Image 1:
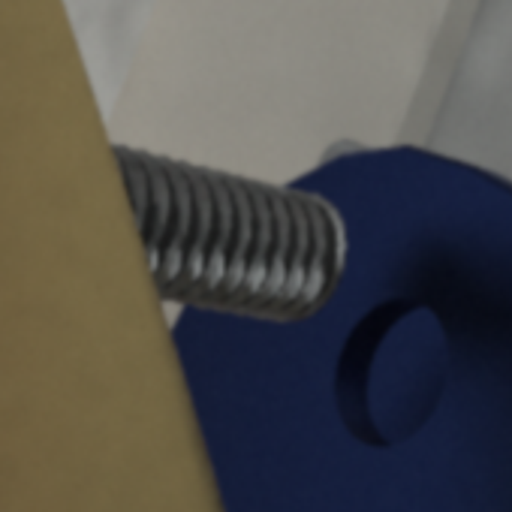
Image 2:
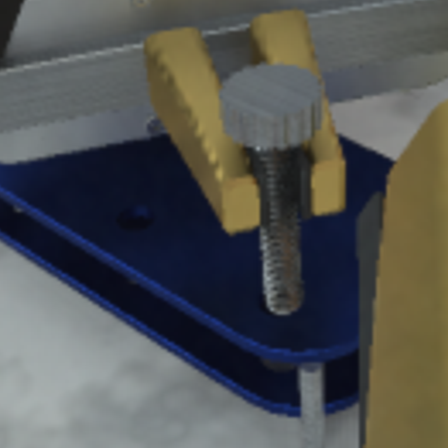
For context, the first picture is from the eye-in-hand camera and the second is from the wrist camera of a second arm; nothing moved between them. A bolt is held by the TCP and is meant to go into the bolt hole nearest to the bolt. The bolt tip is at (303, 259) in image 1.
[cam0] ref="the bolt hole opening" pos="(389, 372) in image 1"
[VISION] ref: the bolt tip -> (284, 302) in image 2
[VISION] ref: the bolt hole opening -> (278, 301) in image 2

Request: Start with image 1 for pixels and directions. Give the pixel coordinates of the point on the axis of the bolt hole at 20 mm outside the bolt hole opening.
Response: (135, 318)
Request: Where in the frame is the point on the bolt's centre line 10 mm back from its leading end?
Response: (179, 232)
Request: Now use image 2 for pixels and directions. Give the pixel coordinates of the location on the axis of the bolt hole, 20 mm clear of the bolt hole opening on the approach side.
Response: (274, 231)
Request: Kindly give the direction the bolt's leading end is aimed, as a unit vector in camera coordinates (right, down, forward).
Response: [0.02, 0.78, 0.63]
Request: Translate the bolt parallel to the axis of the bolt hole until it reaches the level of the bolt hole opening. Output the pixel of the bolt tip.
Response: (285, 322)
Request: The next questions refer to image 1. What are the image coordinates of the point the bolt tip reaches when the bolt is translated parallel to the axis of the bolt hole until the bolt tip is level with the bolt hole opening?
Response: (368, 276)
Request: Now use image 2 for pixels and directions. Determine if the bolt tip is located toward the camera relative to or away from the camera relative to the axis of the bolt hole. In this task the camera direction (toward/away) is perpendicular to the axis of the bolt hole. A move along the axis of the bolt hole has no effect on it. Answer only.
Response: toward
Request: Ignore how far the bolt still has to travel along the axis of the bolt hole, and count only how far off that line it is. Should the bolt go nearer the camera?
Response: No
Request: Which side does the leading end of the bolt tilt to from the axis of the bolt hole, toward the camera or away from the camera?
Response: toward
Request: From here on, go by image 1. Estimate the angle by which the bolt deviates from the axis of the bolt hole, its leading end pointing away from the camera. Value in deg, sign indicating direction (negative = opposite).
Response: 1
